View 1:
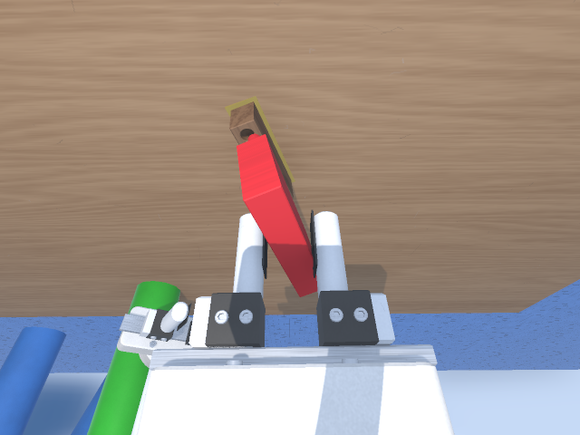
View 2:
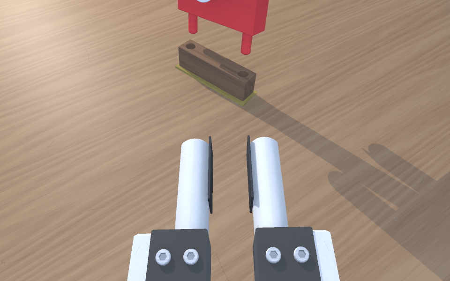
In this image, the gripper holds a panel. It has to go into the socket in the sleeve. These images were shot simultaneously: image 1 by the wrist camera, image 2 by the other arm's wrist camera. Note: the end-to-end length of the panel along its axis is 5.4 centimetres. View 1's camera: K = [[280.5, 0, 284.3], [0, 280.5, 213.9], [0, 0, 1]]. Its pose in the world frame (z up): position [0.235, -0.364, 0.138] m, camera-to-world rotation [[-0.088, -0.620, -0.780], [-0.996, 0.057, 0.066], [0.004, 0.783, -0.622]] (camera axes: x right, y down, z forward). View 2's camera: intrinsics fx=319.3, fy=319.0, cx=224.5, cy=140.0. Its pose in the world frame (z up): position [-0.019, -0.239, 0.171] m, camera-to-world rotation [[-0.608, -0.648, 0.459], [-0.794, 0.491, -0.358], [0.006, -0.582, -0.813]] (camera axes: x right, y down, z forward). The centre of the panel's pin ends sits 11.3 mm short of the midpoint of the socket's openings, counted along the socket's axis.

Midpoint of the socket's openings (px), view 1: [265, 168]
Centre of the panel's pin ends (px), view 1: [271, 178]
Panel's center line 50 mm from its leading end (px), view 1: [290, 245]
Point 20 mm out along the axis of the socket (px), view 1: [267, 193]
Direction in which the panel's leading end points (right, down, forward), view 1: [-0.18, -0.64, 0.74]
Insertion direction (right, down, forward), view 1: [-0.08, -0.76, 0.64]
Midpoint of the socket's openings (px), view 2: [216, 59]
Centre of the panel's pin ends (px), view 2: [217, 42]
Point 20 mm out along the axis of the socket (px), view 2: [217, 34]
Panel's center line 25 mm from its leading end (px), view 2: [219, 5]
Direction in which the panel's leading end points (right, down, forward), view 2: [-0.06, 0.77, 0.64]
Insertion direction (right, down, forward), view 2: [-0.06, 0.63, 0.77]
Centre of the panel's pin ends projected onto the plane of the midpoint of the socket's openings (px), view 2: [217, 55]
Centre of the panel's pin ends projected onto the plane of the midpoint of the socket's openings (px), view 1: [270, 164]
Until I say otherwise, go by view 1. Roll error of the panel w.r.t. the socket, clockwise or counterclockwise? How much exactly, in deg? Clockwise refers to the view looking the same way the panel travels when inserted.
Clockwise, 2 deg
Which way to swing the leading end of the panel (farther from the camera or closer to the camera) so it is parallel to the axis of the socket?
Closer
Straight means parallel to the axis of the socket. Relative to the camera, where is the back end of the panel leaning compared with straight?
Toward the camera
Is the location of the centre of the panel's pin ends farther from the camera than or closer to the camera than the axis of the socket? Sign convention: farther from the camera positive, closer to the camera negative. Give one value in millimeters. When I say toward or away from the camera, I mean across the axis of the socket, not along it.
-3
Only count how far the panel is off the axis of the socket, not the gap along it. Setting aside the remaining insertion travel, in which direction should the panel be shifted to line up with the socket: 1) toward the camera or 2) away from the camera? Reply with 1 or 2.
2
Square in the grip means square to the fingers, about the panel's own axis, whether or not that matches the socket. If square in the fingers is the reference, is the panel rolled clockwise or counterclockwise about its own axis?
Counterclockwise
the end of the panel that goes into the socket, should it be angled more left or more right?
right
